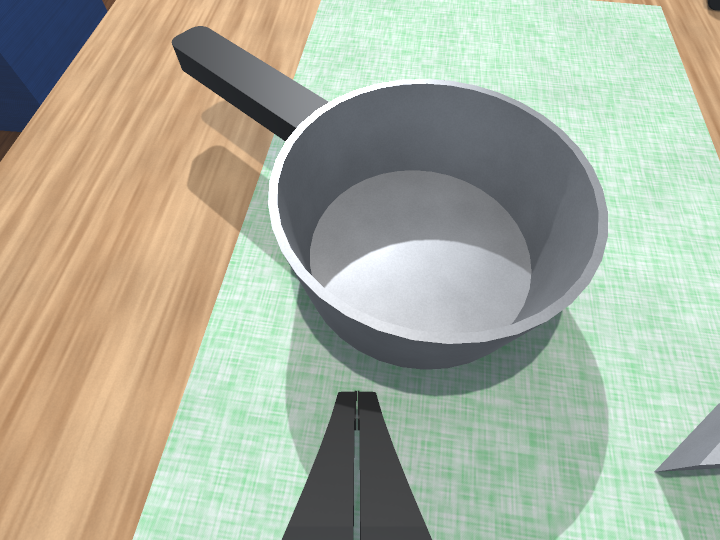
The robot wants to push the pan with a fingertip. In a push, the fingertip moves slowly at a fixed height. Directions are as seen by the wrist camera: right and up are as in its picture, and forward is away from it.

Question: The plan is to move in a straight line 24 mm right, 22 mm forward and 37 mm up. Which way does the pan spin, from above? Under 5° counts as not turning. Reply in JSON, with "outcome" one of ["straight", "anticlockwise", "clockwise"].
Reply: {"outcome": "anticlockwise"}

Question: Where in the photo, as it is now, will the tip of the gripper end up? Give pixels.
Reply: [413, 292]

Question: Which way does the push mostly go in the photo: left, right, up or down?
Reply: up
